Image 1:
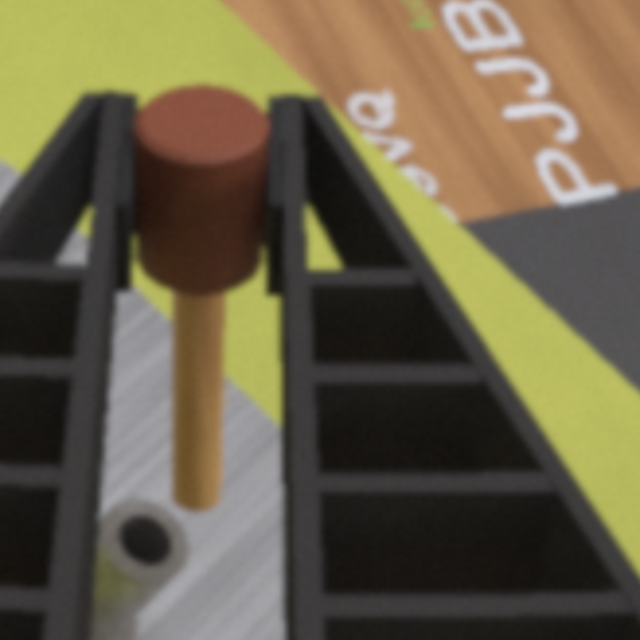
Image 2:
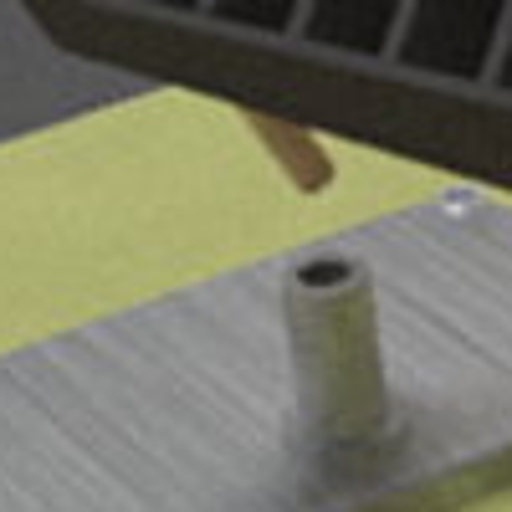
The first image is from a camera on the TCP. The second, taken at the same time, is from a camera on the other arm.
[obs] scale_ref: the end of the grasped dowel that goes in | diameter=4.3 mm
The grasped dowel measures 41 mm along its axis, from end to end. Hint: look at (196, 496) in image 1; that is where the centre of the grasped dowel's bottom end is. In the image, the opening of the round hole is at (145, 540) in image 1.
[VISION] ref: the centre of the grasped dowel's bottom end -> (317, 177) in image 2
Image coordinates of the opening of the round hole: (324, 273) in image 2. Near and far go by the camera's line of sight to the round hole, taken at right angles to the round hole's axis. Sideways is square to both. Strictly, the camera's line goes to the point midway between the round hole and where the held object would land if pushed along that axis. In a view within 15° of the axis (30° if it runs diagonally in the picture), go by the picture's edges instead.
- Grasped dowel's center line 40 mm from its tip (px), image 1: (201, 129)
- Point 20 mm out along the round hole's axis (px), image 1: (243, 437)
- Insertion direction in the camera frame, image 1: [-0.43, 0.68, 0.59]
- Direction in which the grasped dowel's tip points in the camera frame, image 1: [-0.01, 0.88, 0.47]
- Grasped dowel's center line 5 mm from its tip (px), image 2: (291, 144)
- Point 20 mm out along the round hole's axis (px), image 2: (297, 82)
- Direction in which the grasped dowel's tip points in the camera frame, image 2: [0.34, 0.48, 0.81]
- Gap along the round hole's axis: 10 mm
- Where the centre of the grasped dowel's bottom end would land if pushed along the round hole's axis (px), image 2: (330, 271)
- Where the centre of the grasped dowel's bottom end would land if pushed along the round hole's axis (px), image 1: (149, 545)
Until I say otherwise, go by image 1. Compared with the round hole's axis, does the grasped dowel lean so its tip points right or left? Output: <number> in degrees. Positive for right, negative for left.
+28
